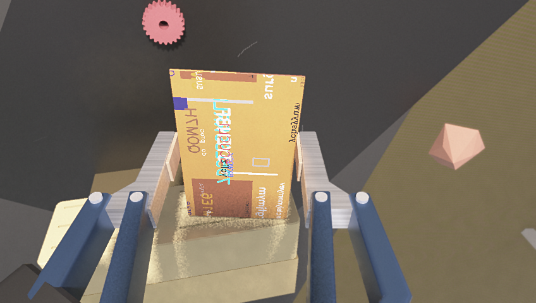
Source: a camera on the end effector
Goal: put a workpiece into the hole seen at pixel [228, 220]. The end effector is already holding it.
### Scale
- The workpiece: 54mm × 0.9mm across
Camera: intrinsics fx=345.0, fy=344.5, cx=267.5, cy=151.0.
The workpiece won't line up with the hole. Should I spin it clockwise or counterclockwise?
Spin it 11° counterclockwise.

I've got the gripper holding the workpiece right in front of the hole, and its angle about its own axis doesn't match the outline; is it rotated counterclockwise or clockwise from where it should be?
It's rotated 11° clockwise from where it should be.

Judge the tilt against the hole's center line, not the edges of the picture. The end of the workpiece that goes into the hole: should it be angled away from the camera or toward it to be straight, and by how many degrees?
Away from the camera, 3°

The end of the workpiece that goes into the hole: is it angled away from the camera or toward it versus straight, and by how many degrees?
Toward the camera, 3°

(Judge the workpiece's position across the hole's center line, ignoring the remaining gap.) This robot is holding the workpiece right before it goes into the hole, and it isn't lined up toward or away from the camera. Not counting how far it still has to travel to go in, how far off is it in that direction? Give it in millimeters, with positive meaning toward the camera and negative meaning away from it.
+3 mm

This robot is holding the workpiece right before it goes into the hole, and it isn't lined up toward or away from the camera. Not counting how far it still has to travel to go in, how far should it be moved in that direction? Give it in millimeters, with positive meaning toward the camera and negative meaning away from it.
-3 mm

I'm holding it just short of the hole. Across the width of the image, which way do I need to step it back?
To the left.

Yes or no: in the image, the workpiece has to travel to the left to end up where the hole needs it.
Yes

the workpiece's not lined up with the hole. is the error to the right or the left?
to the right

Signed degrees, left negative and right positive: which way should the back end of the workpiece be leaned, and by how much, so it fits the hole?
-4°

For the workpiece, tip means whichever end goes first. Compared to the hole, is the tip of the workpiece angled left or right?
Left.
